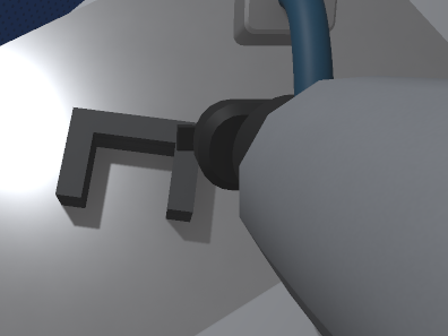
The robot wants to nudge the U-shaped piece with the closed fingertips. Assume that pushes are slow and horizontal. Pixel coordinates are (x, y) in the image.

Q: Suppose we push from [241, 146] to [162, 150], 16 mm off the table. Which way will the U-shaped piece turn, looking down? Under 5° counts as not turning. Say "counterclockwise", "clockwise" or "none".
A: none

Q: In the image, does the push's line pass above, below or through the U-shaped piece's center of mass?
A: Through it

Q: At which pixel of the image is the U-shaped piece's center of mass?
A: [133, 155]
